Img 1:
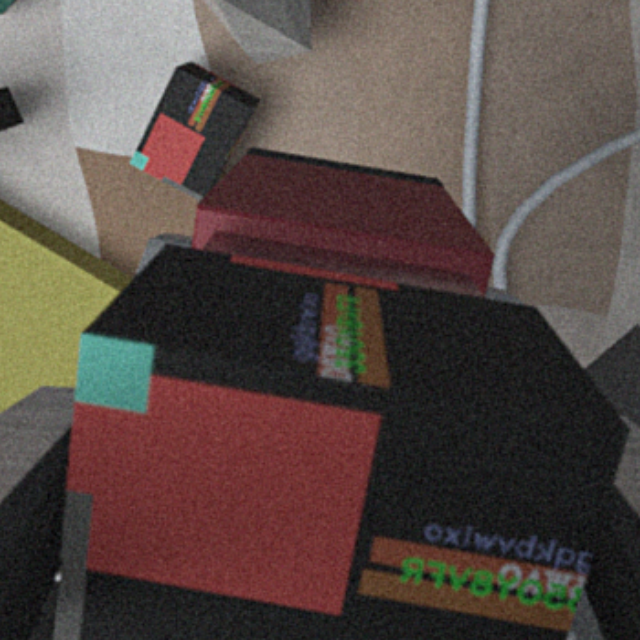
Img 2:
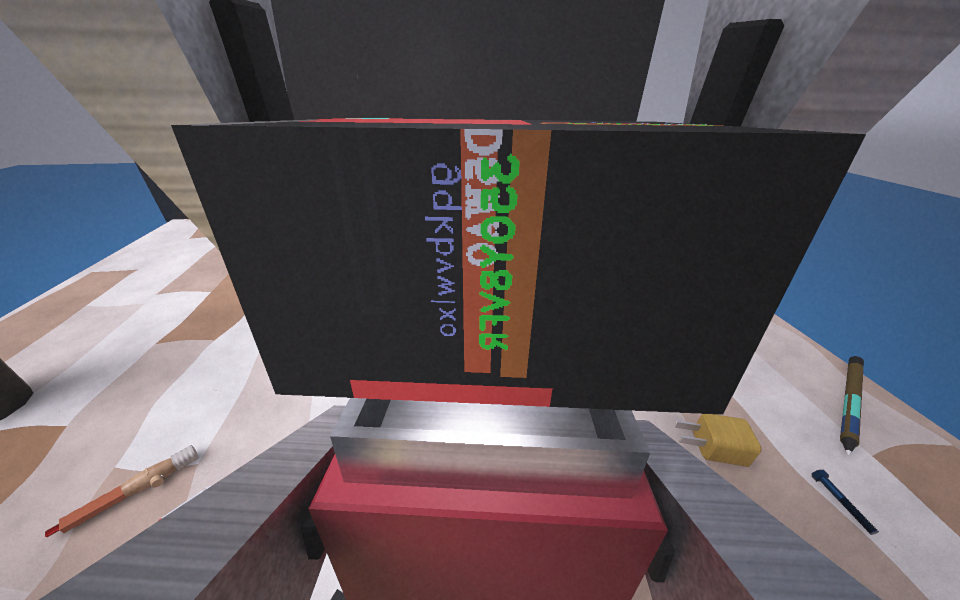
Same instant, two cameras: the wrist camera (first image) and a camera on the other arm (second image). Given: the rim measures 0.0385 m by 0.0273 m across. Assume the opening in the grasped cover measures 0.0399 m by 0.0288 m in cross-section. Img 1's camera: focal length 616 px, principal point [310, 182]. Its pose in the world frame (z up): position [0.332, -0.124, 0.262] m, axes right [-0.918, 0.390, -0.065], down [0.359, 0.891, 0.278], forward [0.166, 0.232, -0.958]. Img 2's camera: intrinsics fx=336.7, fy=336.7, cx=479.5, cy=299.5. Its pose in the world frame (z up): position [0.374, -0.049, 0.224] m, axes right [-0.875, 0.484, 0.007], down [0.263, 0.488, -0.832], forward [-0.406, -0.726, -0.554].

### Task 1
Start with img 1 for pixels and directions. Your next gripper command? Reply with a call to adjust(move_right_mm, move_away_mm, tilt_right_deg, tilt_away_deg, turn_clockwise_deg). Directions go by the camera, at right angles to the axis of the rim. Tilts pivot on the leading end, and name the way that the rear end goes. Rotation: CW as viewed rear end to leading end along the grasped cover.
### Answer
adjust(-0.5, 0.3, 0, 0, 0)

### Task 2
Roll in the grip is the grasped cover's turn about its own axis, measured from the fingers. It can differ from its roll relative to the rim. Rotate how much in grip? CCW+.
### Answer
+7°

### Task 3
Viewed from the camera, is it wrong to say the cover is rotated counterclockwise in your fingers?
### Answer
Yes

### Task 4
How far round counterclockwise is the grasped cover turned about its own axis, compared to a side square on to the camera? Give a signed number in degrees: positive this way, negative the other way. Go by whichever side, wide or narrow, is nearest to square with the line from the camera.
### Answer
-7
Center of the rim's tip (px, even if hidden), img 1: [325, 364]
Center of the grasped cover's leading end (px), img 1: [327, 398]
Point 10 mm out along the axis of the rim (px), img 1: [322, 404]
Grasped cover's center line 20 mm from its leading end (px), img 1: [321, 515]
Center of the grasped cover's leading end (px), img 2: [495, 317]
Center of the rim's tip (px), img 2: [490, 368]
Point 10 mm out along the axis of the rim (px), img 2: [492, 313]
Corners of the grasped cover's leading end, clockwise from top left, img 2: [378, 266], [617, 273], [721, 416], [276, 396]
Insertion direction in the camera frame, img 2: [-0.01, 0.87, 0.49]
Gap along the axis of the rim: 9.1 mm
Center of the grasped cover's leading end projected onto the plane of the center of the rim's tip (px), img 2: [493, 367]
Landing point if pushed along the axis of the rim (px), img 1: [328, 362]

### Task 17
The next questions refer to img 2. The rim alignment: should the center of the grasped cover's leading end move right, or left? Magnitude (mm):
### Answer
Left, 0.5 mm

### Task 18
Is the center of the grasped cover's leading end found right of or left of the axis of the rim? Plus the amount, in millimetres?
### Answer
Right, 0.5 mm
